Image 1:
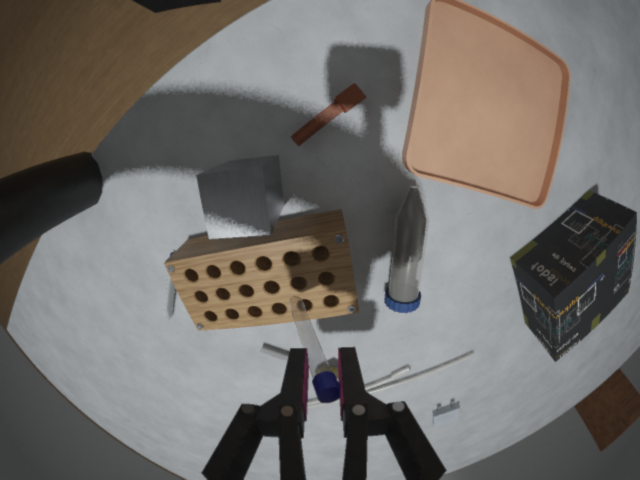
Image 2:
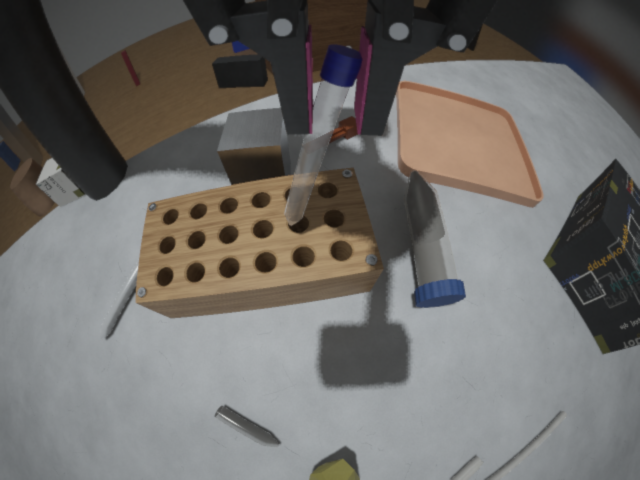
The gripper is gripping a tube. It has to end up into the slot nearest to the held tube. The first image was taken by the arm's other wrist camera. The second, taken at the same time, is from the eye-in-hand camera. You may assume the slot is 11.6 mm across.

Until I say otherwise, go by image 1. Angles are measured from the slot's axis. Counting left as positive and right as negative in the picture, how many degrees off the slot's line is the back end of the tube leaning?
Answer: -14°

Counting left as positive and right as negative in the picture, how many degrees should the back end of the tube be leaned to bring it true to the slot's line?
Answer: 14°

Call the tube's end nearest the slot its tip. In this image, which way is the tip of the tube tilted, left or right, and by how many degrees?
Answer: Left, 14 degrees

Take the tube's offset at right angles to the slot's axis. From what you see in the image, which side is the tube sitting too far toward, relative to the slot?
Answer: The left

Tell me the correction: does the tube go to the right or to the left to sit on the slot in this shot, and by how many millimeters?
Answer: To the right, 2.0 millimeters

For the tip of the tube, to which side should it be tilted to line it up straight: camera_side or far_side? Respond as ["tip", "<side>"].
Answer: ["tip", "camera_side"]

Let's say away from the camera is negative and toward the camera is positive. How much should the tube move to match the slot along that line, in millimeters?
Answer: +5.6 mm
